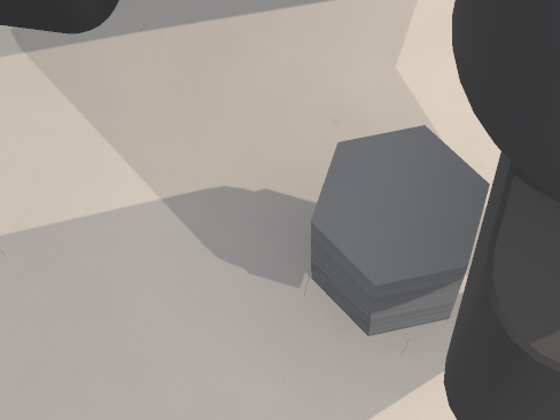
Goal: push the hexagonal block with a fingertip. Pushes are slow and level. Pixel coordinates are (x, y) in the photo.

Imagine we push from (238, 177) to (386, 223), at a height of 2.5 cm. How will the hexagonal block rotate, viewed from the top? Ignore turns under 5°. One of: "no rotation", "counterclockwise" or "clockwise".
no rotation
